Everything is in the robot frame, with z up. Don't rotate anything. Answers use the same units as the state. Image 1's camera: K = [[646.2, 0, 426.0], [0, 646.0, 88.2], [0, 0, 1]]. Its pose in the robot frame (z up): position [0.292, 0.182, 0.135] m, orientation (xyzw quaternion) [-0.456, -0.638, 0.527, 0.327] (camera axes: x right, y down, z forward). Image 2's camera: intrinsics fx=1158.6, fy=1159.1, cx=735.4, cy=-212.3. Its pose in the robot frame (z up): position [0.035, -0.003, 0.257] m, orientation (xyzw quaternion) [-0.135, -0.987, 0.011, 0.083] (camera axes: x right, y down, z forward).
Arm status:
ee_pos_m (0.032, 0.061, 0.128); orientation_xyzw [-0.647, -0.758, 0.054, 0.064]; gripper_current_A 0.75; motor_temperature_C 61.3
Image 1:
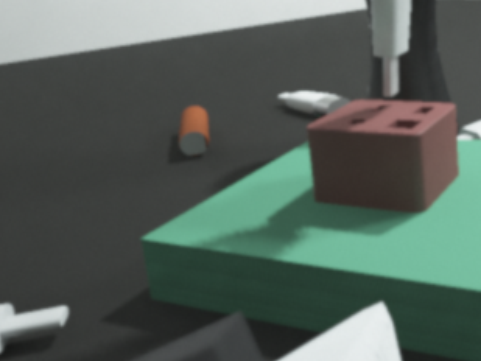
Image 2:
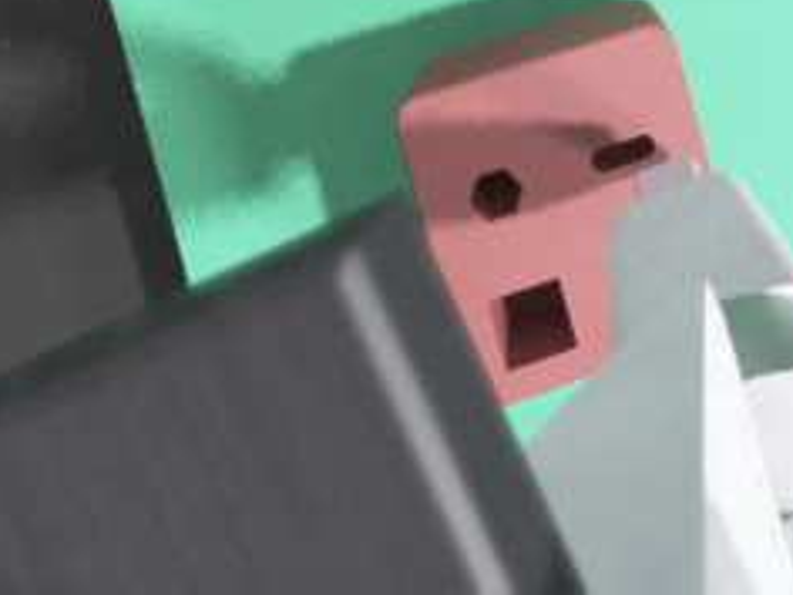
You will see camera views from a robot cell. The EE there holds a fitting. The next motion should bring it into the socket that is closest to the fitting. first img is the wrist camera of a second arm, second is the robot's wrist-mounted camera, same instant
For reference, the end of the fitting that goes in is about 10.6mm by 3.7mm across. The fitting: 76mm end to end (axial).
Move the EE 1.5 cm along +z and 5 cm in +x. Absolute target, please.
(0.082, 0.061, 0.143)
